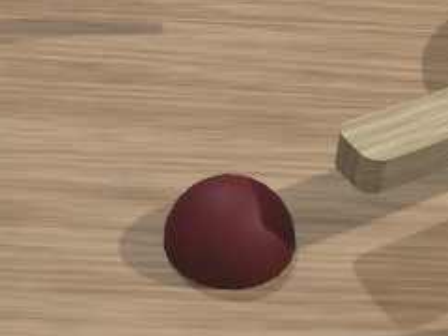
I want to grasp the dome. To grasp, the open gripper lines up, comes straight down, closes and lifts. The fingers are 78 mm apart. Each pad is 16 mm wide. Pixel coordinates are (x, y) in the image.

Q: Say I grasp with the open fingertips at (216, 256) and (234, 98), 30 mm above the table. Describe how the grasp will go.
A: The fingers miss it, and close on air.
